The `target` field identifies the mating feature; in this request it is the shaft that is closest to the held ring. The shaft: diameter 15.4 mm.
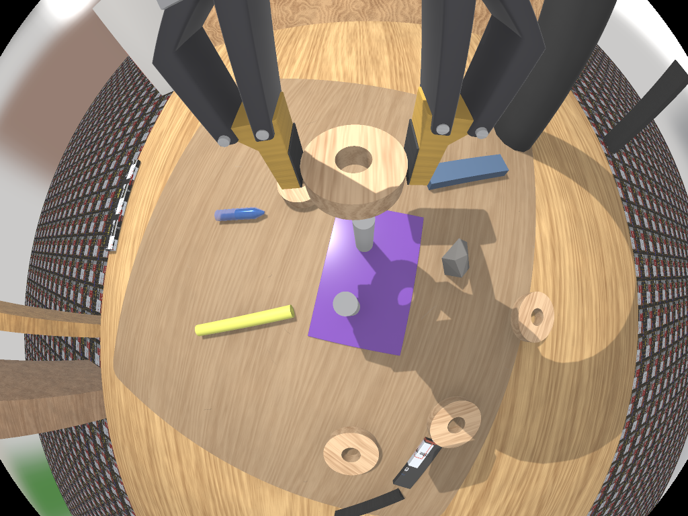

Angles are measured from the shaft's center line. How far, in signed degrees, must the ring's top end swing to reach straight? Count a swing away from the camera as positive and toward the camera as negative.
-5.9°
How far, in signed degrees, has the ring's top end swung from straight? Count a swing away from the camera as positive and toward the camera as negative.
+5.9°
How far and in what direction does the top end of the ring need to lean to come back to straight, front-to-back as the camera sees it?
5.9° toward the camera
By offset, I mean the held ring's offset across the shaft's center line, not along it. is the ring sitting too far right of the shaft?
no
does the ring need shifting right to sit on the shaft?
yes
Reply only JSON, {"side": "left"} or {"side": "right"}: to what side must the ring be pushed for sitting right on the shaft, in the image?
{"side": "right"}
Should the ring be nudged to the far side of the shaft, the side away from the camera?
No
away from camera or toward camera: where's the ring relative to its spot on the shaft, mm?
away from camera, 2.7 mm
